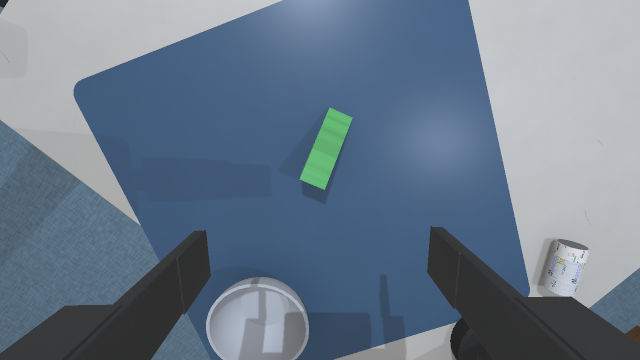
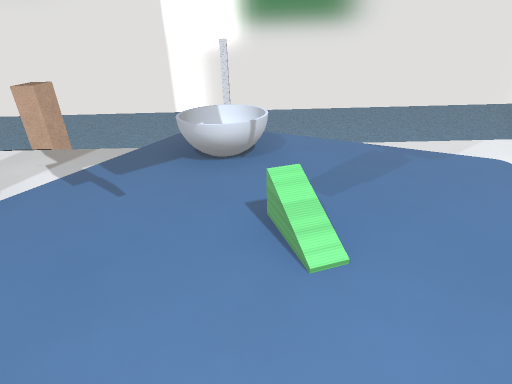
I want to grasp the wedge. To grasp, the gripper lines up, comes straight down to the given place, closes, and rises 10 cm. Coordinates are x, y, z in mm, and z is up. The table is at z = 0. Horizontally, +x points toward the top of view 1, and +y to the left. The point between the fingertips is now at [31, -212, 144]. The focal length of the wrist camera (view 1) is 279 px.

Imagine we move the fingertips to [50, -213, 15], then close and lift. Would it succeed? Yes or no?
Yes
